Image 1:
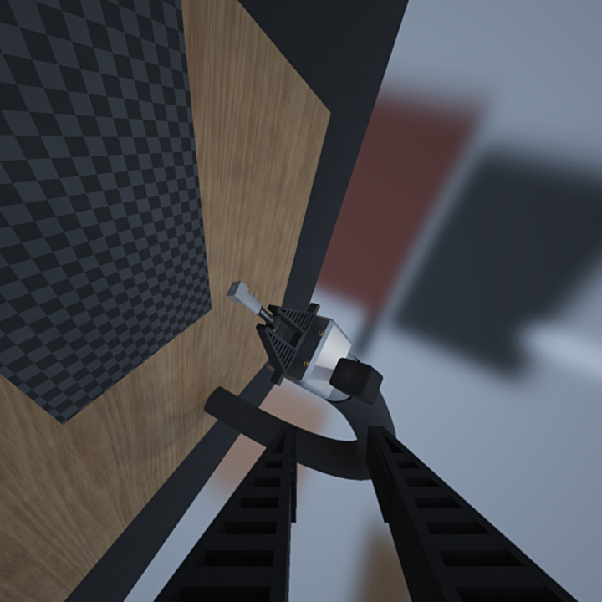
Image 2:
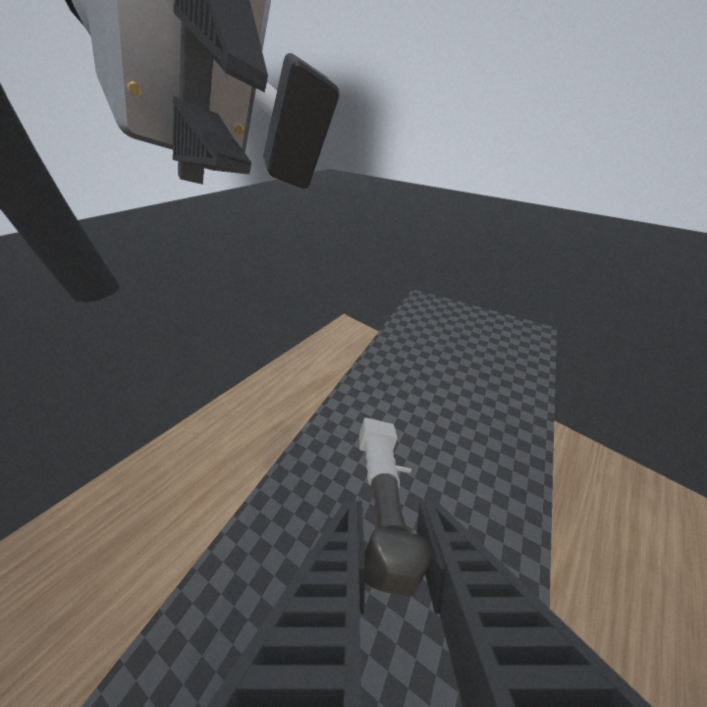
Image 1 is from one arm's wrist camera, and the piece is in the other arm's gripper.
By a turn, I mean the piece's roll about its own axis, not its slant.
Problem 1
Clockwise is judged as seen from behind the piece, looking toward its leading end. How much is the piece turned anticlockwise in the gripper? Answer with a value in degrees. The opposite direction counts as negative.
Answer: -14
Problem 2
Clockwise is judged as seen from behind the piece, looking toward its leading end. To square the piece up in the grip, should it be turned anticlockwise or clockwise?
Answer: Anticlockwise
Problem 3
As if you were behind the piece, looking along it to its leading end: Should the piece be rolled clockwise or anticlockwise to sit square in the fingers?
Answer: Anticlockwise
